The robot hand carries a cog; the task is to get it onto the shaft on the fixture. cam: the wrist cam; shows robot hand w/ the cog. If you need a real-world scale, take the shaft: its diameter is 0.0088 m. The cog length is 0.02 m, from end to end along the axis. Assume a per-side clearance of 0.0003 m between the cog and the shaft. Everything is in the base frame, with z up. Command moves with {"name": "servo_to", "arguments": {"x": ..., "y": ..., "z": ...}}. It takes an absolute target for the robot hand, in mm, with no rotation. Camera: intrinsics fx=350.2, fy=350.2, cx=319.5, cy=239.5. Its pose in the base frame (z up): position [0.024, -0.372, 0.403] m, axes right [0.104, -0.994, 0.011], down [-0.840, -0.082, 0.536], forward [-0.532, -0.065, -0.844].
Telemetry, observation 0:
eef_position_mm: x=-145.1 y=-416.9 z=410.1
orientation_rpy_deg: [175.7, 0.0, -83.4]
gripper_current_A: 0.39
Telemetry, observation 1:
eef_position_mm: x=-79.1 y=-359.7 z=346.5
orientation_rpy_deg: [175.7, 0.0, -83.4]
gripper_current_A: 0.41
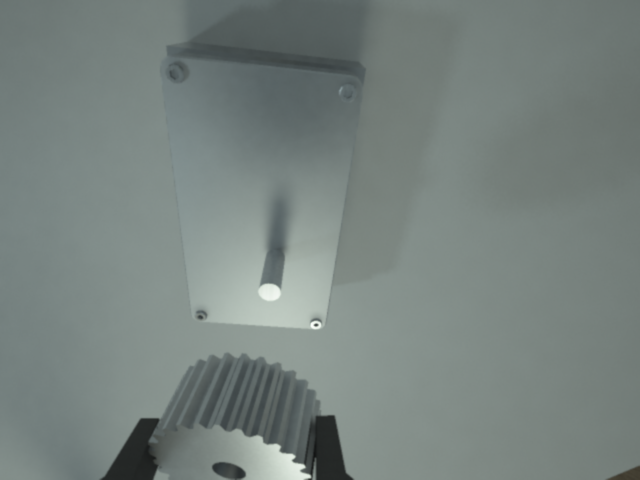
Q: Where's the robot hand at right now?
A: x=-79.1 y=-359.7 z=346.5

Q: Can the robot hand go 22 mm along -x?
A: {"name": "servo_to", "arguments": {"x": -101.1, "y": -359.7, "z": 346.5}}

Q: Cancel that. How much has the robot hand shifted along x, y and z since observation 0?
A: x=66.0 y=57.2 z=-63.6
